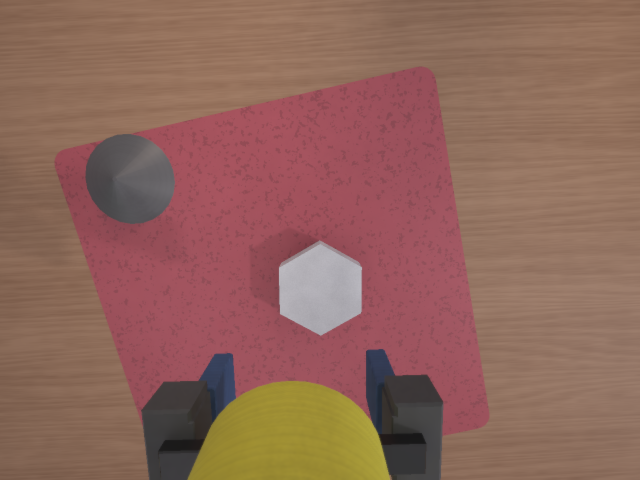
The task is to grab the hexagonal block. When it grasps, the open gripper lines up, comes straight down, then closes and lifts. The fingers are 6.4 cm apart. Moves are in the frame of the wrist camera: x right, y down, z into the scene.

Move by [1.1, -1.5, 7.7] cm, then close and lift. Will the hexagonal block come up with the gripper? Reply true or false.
true

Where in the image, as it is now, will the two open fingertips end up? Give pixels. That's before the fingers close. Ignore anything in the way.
[277, 313] and [367, 311]

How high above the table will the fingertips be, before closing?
1.0 cm

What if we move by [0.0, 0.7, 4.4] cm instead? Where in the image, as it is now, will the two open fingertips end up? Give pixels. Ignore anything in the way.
[252, 360] and [356, 357]

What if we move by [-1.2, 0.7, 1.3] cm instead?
[219, 380] and [340, 377]

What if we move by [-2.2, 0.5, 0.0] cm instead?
[189, 388] and [320, 385]

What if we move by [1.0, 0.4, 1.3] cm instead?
[259, 375] and [380, 372]

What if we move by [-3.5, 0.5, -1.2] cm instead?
[151, 400] and [292, 396]

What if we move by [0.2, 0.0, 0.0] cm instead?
[238, 378] and [369, 374]

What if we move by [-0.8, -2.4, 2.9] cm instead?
[233, 316] and [345, 313]
